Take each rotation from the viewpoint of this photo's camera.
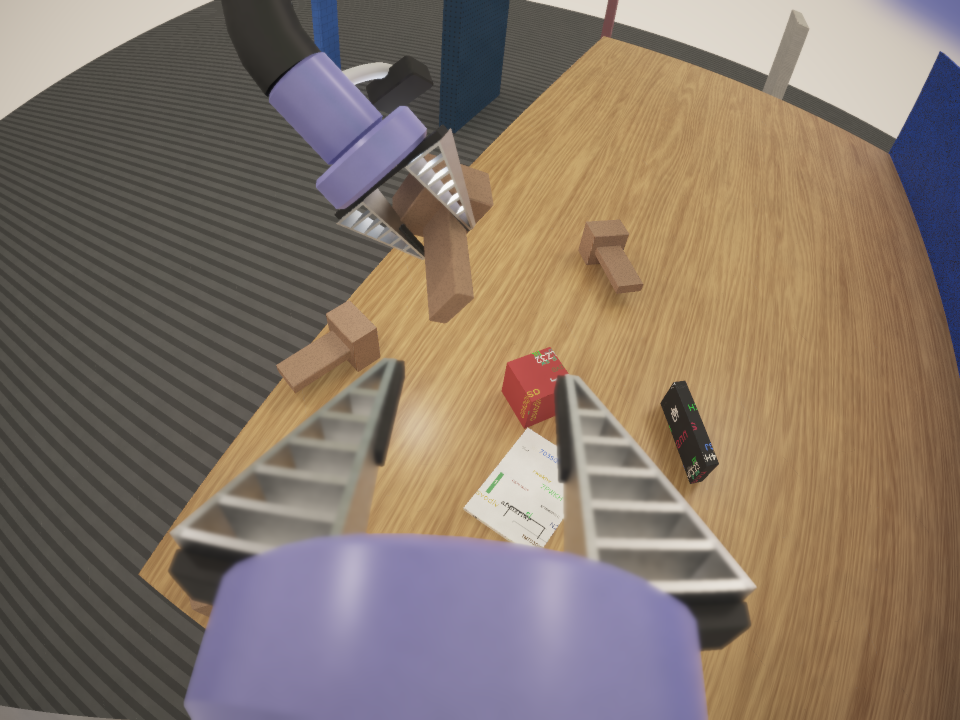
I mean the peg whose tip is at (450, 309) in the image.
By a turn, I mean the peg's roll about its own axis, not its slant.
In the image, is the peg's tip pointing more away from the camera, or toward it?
toward
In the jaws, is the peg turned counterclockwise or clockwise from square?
counterclockwise
